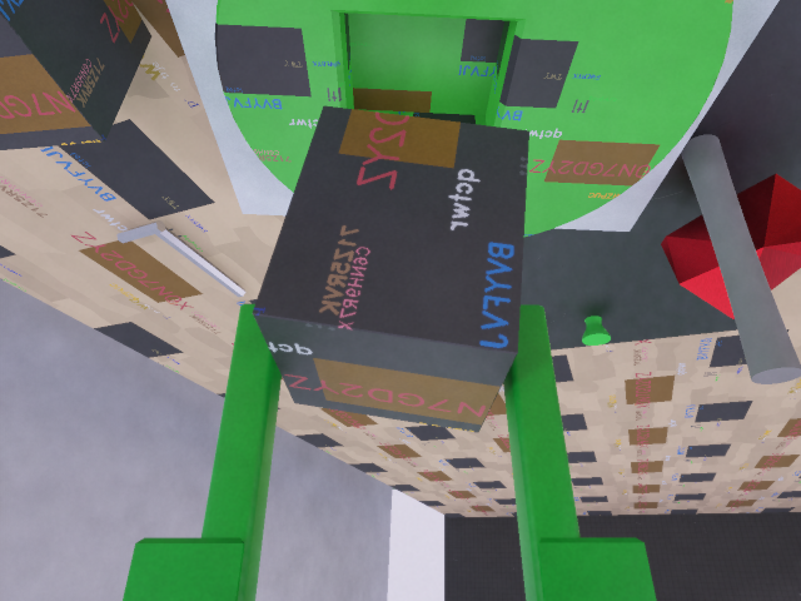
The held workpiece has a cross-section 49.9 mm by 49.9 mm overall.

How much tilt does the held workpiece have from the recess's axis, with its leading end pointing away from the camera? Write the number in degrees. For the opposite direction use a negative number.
0
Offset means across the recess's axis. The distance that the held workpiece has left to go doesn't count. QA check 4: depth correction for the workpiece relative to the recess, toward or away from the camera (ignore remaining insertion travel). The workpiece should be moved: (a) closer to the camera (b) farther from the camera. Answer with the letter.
b
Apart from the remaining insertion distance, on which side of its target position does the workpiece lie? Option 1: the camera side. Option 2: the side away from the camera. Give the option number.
1
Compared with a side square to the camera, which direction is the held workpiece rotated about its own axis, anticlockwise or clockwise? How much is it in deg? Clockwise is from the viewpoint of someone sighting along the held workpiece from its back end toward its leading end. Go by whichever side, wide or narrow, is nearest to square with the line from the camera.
5° anticlockwise
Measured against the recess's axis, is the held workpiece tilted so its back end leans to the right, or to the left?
left
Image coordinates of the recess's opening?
(422, 95)
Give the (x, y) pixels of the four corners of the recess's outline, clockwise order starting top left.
(338, 16), (518, 25), (487, 157), (349, 150)
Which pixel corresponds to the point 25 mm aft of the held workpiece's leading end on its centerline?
(406, 261)
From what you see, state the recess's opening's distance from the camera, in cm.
19.3 cm
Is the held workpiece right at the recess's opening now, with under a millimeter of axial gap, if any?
no
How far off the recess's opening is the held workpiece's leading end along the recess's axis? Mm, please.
47.8 mm
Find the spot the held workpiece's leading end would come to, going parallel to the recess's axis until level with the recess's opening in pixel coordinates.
(423, 77)
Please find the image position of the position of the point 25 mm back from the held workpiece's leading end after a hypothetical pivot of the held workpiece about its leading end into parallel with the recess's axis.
(418, 262)
